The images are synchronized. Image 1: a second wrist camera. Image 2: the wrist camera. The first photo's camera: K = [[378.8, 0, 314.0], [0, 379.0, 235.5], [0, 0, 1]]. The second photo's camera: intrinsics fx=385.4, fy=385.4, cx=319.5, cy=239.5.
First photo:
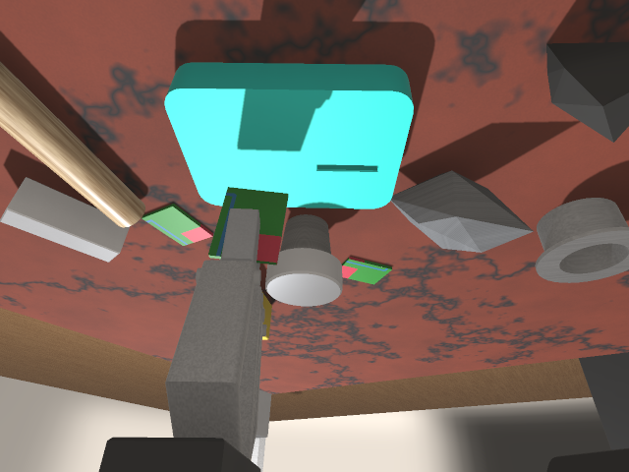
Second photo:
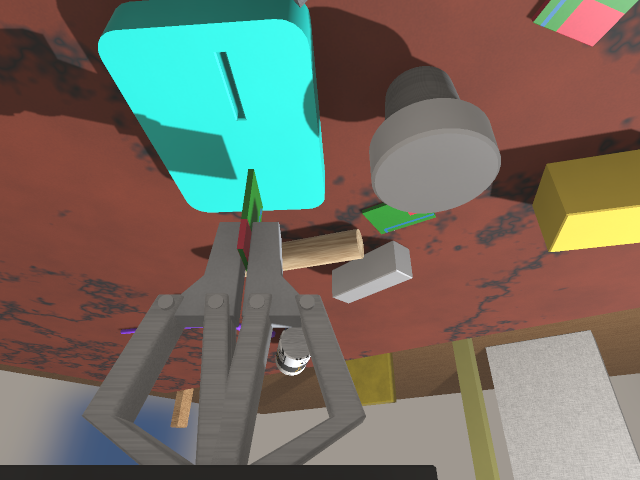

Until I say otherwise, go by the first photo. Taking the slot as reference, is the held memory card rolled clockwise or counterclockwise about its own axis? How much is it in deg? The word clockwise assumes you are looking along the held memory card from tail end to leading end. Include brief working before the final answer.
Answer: Across its leading end, its midline runs from (228, 188) to (288, 195)
Matched to the slot, that would run from (228, 189) to (288, 193)
So it's rolled about 4° clockwise
=> Clockwise, 4°
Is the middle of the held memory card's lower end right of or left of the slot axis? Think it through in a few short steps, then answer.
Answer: Leading end at (258, 191), slot at (347, 168)
Gap along the axis ≈ 12.1 mm
Pushed straight in, it lands at (261, 169)
Its miss has a component of 85.5 px left
Scale that way ≈ 2.43 px/mm
Offset = 85.5 / 2.43 = 35.2 mm
=> Left
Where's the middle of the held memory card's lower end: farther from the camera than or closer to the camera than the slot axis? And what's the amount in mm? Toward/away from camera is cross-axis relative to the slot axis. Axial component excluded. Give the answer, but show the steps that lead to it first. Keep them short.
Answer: The first photo: leading end at (258, 191), slot at (347, 168)
The second photo: leading end at (256, 188), slot at (231, 89)
Let g be the gap along the axis, d the offset away from the first photo's camera, and s the offset to the right in the first photo
s ≈ -35.3 mm
In the first photo it looks 7.7 mm out along the axis: 0.72 g + 0.69 d + 0.11 s = 7.7
In the second photo it looks 16.1 mm across the axis (right is positive): 0.94 d - 0.35 s = 16.1
Solving: g = 12.3 mm, d = 4.0 mm
=> Farther, 4.0 mm
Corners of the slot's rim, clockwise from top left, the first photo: (317, 165), (378, 166), (377, 171), (317, 170)
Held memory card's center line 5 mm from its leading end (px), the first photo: (256, 201)
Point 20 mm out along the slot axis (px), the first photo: (348, 206)
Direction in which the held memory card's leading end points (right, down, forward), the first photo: [0.08, -0.81, 0.58]
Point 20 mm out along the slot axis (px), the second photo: (222, 132)
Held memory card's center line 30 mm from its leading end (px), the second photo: (247, 259)
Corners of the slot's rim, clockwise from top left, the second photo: (215, 53), (224, 52), (244, 119), (237, 119)
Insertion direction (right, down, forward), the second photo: [0.01, -0.85, 0.53]
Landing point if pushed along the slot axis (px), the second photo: (259, 165)
